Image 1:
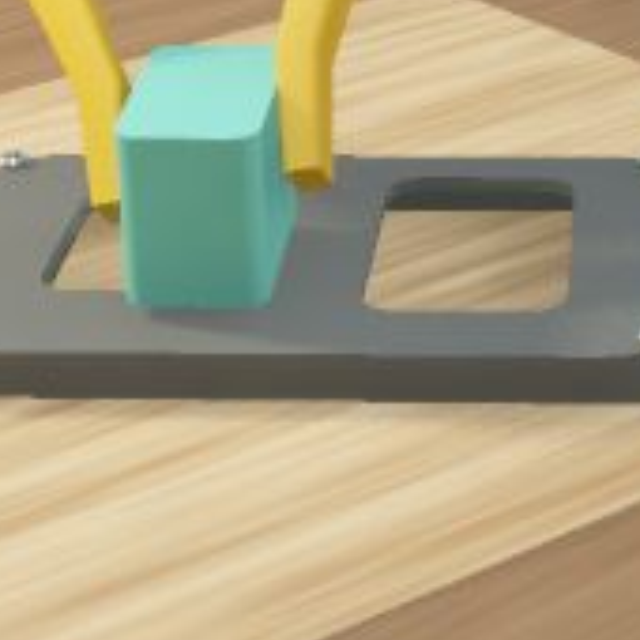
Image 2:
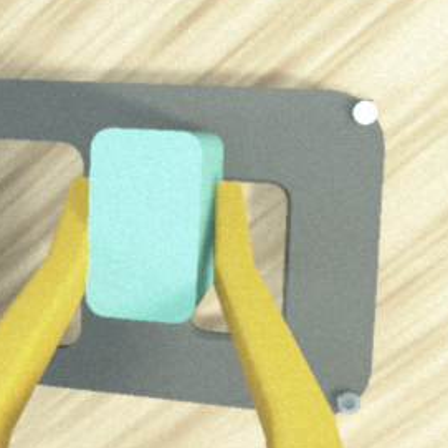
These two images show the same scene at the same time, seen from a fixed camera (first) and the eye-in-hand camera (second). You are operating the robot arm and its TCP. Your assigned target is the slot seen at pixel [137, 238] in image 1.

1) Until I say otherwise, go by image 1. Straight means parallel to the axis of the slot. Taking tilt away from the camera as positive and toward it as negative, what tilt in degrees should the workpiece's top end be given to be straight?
+2°
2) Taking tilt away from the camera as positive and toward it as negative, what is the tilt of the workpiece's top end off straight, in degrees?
-2°
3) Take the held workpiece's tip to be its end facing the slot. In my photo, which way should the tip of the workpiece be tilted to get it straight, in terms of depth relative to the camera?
Toward the camera
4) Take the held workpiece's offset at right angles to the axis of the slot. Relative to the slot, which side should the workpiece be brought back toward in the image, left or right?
Left
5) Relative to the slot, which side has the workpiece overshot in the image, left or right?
Right
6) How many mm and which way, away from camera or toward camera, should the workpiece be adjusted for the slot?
16.6 mm away from the camera.
